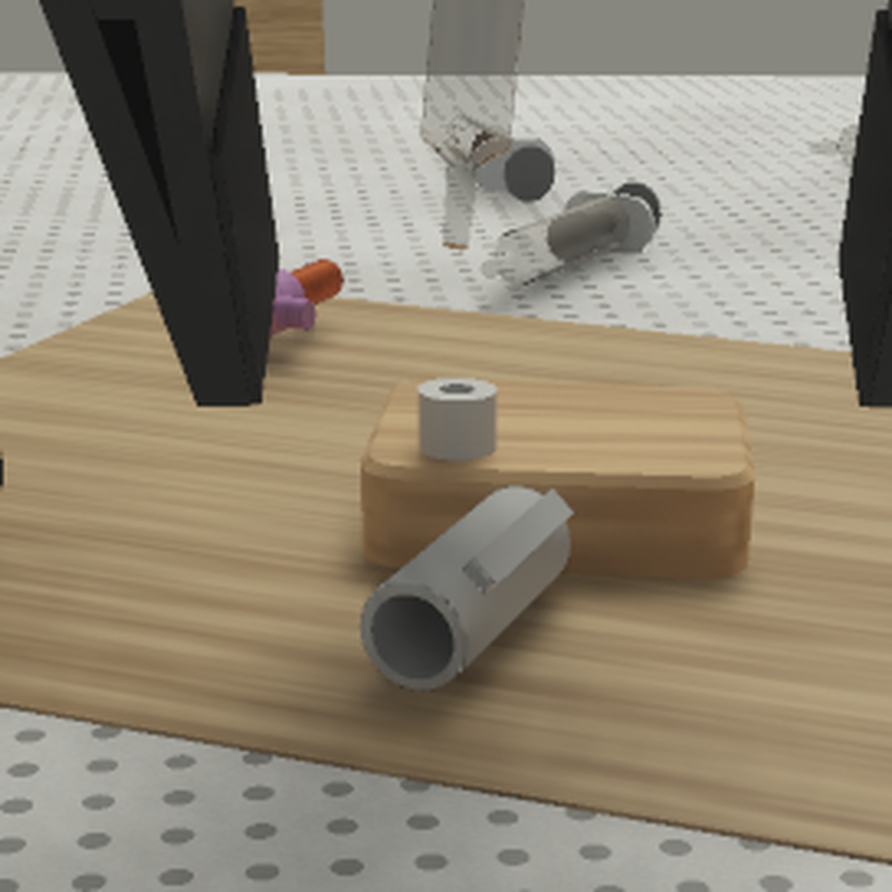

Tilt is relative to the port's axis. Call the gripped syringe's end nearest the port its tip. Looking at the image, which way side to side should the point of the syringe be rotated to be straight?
Right
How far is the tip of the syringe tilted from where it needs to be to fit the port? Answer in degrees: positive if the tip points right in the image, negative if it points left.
-6°
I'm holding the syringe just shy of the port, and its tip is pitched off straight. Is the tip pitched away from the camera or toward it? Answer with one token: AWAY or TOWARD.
TOWARD
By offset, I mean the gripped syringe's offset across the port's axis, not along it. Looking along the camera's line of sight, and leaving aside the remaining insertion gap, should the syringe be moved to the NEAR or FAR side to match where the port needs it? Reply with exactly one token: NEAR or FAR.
FAR
